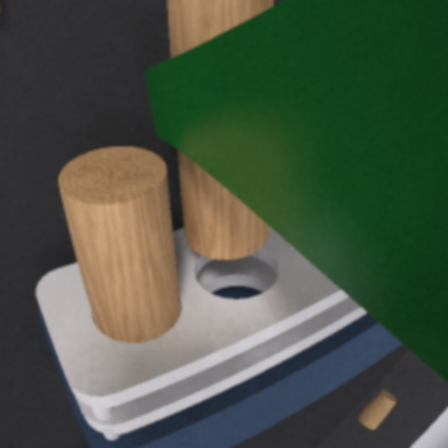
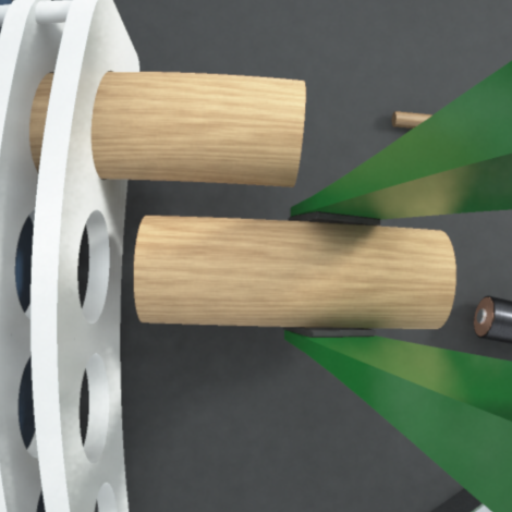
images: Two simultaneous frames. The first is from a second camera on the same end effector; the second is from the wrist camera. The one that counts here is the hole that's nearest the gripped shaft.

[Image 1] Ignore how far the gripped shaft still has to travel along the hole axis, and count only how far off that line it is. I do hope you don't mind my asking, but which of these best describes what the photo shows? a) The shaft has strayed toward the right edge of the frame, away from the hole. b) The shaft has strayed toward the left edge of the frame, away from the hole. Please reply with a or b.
b

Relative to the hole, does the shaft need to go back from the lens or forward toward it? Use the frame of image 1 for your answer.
Forward toward the lens, 4.9 mm.
